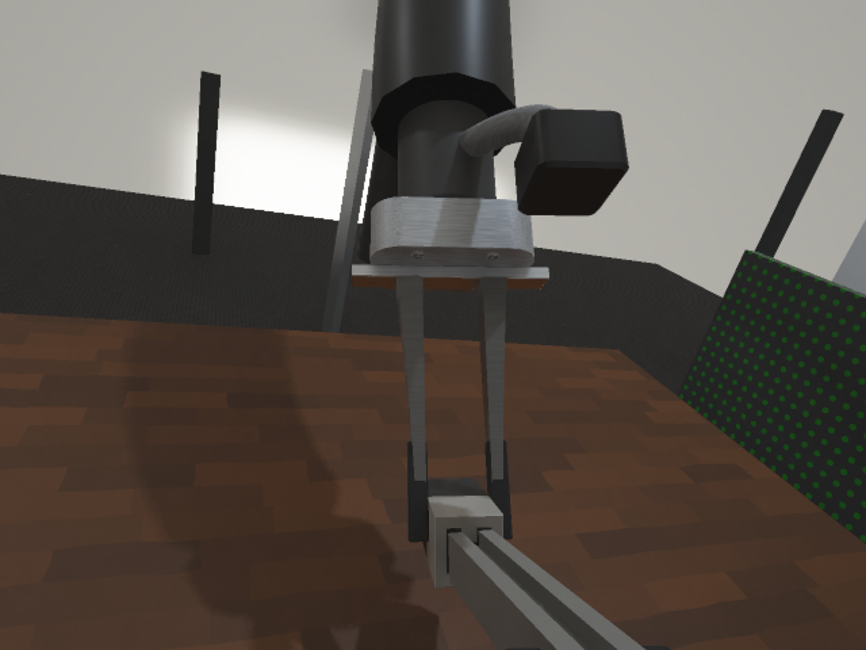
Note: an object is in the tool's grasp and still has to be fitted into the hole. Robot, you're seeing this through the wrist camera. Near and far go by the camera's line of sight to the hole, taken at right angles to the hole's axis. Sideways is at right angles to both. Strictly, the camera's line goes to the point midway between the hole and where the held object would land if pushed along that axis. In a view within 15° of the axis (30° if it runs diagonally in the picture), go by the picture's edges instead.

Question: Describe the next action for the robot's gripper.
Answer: Tilt the object's rear end 7° left, pivoting on its tip. Then guide it straight in.
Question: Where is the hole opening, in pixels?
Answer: [469, 551]
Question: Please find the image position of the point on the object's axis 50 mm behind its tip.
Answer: [521, 607]
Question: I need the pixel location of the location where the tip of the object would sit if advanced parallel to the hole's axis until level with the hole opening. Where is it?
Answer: [469, 550]
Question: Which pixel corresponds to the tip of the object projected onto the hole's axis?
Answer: [471, 555]
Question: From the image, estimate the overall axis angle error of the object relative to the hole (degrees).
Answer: 7°
